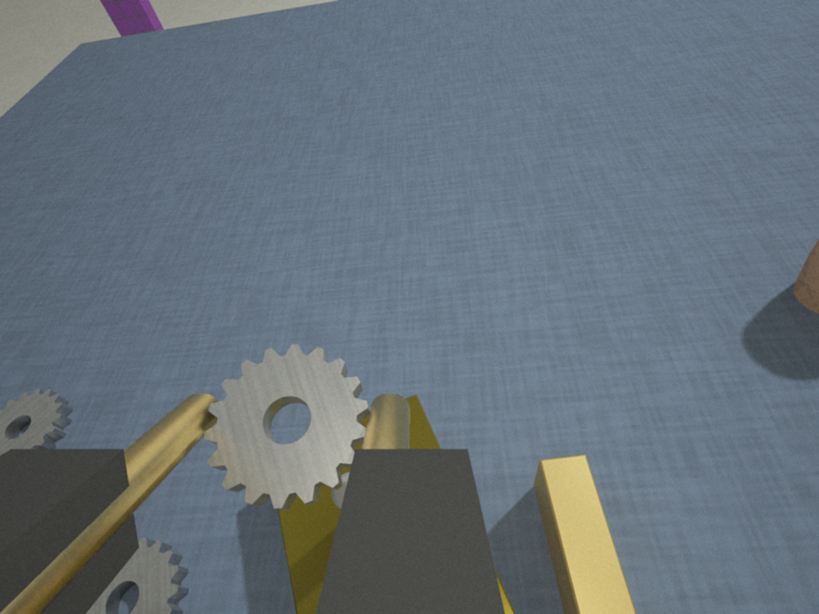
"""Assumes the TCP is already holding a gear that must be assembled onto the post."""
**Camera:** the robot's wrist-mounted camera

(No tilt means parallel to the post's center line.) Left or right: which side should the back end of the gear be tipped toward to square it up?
Left
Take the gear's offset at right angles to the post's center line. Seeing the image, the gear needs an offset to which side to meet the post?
The right
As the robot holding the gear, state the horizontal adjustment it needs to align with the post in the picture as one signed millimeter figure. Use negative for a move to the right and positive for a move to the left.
-10.4 mm
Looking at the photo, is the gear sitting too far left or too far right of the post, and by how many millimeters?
Too far left, 10.4 mm
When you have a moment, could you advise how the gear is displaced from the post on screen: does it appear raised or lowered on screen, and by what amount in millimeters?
Raised, 10.4 mm
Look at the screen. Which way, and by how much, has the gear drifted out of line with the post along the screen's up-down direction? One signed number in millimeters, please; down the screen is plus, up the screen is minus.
-10.4 mm
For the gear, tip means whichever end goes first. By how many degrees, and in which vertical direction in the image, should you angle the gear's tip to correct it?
12° down
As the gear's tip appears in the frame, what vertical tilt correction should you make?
Tip tilted down
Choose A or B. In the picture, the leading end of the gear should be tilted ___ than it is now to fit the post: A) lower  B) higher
A
